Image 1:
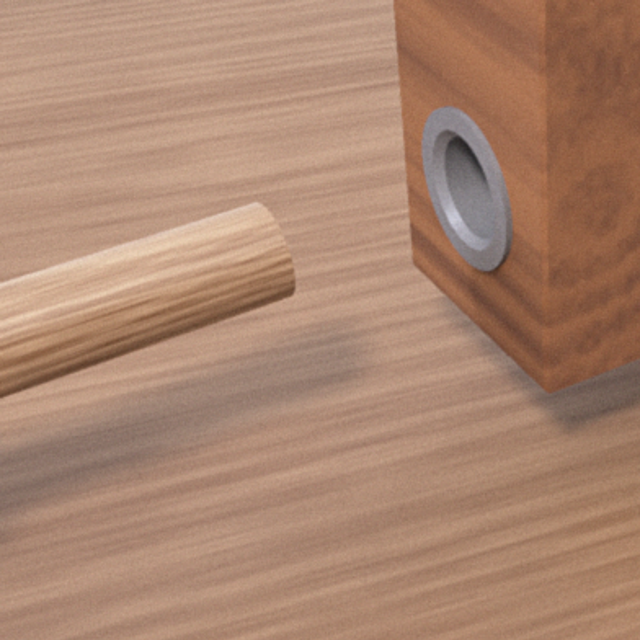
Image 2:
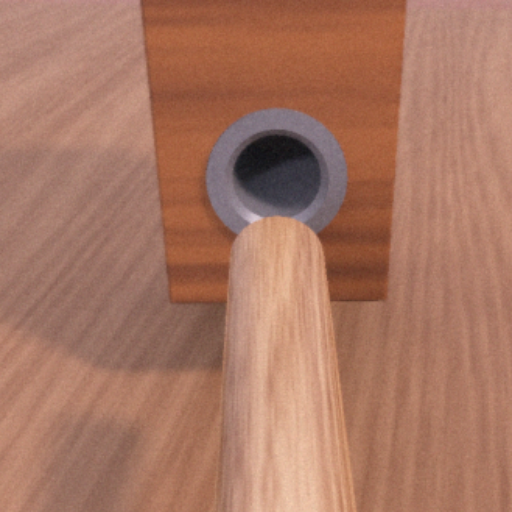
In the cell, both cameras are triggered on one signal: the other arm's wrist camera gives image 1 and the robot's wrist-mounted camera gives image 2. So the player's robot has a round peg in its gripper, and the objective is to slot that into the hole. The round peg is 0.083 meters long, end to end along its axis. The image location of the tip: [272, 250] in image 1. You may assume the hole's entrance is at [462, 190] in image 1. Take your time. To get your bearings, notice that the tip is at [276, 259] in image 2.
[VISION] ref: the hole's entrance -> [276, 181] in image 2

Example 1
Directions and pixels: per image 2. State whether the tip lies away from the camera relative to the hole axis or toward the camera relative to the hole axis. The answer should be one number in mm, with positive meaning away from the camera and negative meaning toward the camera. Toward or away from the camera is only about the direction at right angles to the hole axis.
0.1
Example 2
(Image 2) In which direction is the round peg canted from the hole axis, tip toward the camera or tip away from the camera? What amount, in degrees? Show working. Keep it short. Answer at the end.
Tip at [276, 259]
50 mm back along its center line: [283, 476]
If it were straight, that would be at [276, 471]
The difference has a component of 5.4 px away from the camera
At about 7.05 px/mm, that's 5.4 / 7.05 = 0.8 mm
Its back end leans asin(0.8 / 50) = 1° that way, so its tip points toward the camera
Answer: Toward, 1°
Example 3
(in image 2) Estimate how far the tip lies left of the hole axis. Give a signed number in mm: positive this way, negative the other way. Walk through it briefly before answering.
Tip at [276, 259], hole at [276, 181]
Gap along the axis ≈ 32.3 mm
Pushed straight in, it lands at [277, 181]
Its miss has a component of 0.5 px right
Scale that way ≈ 5.32 px/mm
Offset = 0.5 / 5.32 = 0.1 mm
Answer: -0.1
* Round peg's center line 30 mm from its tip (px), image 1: [72, 316]
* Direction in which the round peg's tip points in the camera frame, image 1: [0.80, -0.35, 0.49]
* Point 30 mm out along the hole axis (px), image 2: [276, 252]
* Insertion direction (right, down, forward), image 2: [0.02, -0.57, 0.82]
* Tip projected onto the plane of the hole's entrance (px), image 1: [463, 191]
